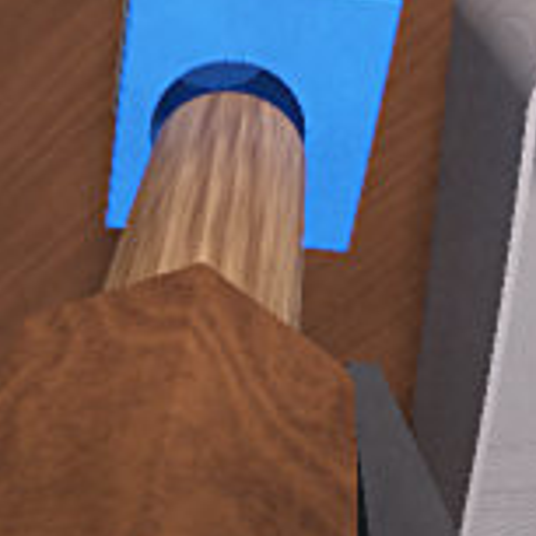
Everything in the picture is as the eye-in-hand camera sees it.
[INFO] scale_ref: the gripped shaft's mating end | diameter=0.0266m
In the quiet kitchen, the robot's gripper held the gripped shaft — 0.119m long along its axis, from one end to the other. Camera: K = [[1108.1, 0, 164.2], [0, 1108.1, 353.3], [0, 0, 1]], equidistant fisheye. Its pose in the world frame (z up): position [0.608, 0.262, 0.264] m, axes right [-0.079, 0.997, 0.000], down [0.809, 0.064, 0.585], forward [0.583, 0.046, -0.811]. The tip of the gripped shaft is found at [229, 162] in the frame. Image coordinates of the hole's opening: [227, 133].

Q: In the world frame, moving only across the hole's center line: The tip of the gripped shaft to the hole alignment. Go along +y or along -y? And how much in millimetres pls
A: -y, 0.3 mm
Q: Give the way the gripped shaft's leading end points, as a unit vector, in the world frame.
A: [0.04, 0.13, -0.99]
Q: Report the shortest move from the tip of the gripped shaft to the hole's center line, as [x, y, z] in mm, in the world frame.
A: [-2.8, -0.3, 0.0]
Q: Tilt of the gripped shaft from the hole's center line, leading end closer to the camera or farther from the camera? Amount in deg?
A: farther, 4°
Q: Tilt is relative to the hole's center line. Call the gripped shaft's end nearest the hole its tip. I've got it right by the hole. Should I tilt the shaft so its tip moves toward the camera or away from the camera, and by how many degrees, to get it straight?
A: Tip toward the camera, 4°
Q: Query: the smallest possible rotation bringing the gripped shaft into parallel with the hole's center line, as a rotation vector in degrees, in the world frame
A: [-8, 2, 0]
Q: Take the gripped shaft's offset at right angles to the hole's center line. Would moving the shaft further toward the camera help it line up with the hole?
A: Yes
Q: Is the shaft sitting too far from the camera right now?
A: Yes
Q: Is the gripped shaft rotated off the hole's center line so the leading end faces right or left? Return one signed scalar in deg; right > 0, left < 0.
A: 7
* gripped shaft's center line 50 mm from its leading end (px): [200, 307]
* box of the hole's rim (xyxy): [149, 60, 305, 201]
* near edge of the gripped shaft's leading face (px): [222, 96]
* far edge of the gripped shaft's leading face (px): [236, 224]
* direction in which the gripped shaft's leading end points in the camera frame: [0.13, -0.54, 0.83]
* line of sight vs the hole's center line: 25°
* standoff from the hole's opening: 5.9 mm
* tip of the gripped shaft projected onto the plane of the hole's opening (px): [227, 147]
